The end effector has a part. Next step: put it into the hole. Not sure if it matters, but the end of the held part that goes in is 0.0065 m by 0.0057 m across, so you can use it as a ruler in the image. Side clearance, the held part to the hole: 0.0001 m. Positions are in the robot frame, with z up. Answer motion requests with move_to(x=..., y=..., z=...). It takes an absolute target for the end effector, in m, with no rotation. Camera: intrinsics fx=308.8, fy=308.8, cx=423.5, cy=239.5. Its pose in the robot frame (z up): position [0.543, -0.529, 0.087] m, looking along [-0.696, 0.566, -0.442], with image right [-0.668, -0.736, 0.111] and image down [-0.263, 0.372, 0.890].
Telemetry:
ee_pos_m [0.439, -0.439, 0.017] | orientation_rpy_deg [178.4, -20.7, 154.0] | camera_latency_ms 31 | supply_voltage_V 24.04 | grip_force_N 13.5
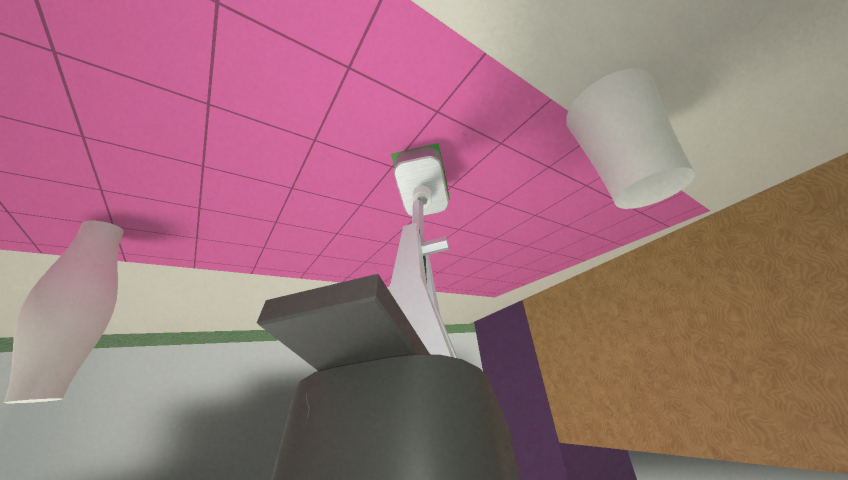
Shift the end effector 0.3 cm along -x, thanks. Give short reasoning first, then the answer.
Now at [0.439, -0.439, 0.017]
Move by [-0.003, 0.000, 0.000]
x: 0.439 - 0.003 = 0.436
y: -0.439 + 0.000 = -0.439
z: 0.017 + 0.000 = 0.017
Answer: move_to(x=0.436, y=-0.439, z=0.017)

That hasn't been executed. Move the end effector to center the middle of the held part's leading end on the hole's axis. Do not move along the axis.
move_to(x=0.438, y=-0.441, z=0.017)

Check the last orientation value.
[178.4, -20.7, 154.0]
